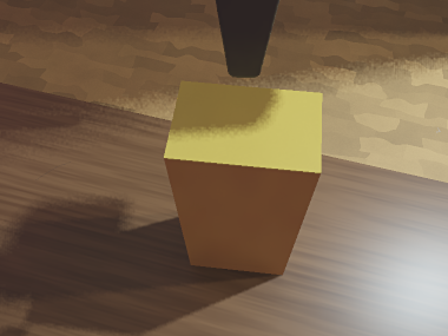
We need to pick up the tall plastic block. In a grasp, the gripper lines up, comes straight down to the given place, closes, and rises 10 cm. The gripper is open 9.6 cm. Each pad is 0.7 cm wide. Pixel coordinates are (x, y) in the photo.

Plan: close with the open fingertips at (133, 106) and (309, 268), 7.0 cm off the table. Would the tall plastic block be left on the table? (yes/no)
yes
